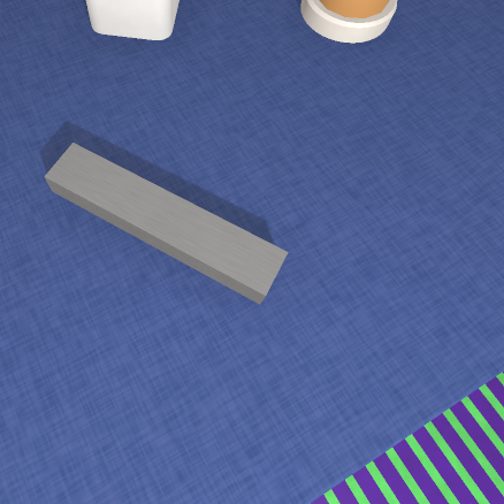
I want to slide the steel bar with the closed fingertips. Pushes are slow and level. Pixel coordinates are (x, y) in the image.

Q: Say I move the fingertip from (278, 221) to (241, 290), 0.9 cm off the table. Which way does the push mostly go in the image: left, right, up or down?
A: down

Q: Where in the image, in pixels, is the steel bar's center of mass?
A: (162, 219)

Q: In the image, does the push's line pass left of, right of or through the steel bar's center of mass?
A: Right of it

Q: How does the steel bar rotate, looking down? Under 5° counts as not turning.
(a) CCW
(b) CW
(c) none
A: b
